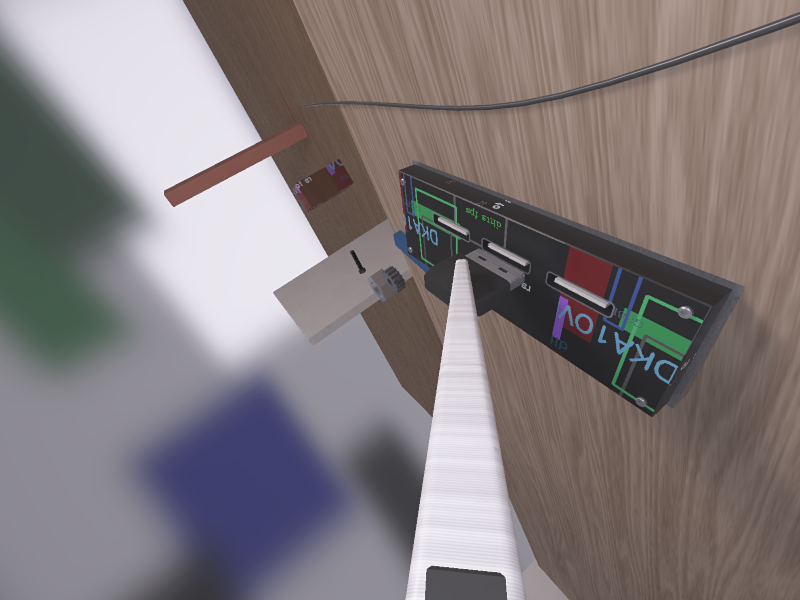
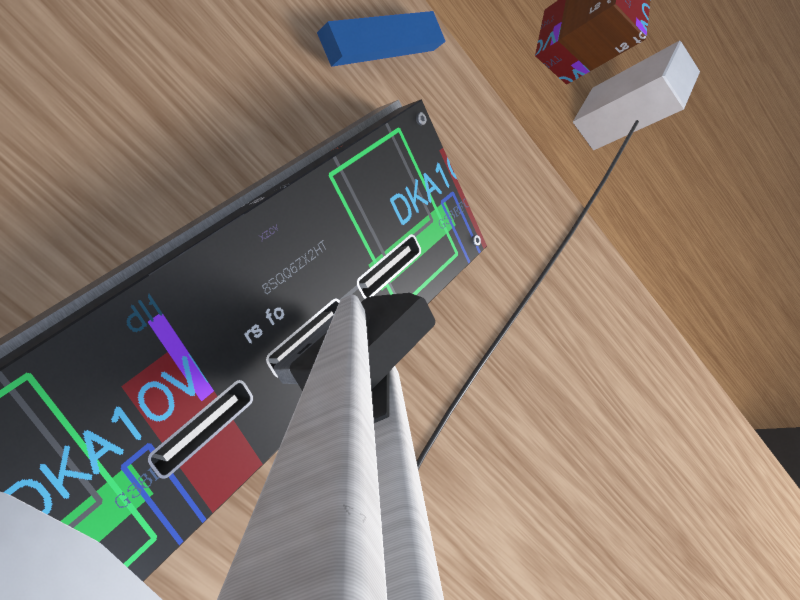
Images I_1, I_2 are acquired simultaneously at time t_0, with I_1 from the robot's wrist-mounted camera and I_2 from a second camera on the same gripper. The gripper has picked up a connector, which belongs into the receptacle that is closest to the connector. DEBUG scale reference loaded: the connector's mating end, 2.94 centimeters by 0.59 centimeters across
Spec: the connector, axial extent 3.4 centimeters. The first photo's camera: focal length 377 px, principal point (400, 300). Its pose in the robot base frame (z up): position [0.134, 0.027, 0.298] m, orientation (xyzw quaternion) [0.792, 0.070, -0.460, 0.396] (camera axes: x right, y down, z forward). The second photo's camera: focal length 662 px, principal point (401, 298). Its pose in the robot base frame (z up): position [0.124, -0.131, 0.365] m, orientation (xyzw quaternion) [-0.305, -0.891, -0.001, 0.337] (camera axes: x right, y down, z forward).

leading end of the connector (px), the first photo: (500, 264)
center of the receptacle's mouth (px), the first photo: (504, 255)
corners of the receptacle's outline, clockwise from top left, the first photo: (482, 238), (530, 262), (528, 273), (482, 248)
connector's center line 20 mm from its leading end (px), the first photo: (468, 282)
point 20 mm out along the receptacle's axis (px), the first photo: (473, 272)
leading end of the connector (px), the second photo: (314, 343)
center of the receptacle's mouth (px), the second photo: (308, 336)
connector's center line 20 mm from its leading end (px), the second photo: (360, 343)
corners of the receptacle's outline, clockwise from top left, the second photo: (266, 358), (336, 299), (346, 316), (277, 376)
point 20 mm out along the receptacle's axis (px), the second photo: (352, 335)
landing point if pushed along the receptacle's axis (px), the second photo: (299, 344)
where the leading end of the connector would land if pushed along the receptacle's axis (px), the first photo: (511, 258)
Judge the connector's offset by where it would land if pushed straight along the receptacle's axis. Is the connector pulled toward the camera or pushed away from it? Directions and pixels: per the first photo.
pulled
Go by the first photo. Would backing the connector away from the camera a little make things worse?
No
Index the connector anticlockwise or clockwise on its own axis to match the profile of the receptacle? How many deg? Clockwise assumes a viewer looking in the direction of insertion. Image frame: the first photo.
0 degrees
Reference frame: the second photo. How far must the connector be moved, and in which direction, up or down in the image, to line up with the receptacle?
2.1 mm up
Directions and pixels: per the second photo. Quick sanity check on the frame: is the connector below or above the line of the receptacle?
Below
